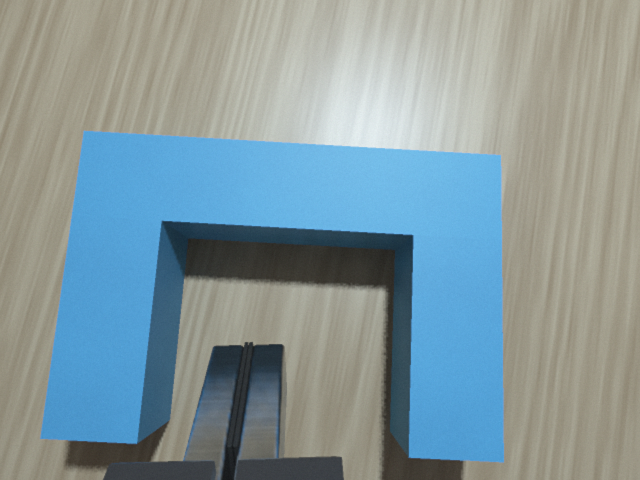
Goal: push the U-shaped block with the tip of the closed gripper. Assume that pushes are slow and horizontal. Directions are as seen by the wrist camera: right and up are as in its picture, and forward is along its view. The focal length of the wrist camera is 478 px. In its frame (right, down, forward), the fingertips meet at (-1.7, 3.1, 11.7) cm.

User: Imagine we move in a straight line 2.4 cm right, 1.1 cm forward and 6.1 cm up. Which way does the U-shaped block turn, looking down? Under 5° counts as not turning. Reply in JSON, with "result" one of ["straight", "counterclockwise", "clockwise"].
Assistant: {"result": "straight"}
